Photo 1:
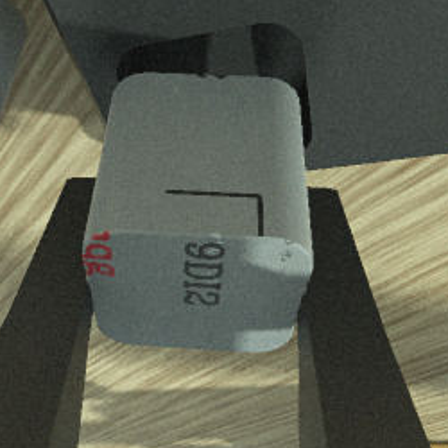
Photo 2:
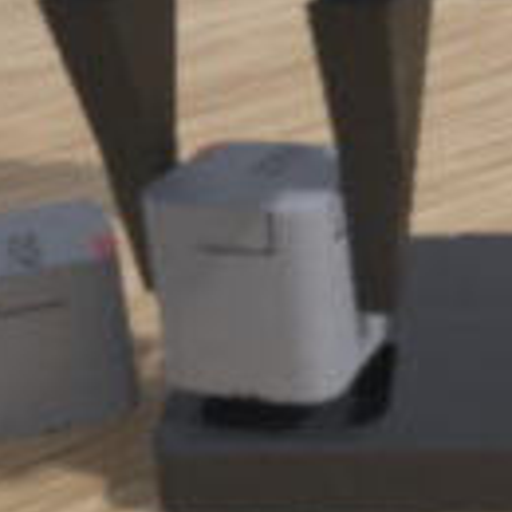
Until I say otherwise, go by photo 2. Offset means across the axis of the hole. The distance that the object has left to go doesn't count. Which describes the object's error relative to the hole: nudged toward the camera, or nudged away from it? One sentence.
It's nudged toward the camera.

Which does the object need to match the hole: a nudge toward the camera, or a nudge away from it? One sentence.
It needs a nudge away from the camera.

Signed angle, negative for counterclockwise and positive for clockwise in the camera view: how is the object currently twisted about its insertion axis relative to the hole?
14°

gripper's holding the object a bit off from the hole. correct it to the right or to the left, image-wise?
to the right

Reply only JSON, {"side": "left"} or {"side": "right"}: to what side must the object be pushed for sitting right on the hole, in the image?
{"side": "right"}

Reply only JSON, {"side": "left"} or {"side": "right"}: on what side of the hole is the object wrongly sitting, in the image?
{"side": "left"}

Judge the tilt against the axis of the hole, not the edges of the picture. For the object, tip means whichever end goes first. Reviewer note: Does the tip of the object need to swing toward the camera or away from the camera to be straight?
The tip needs to swing 2° away from the camera.
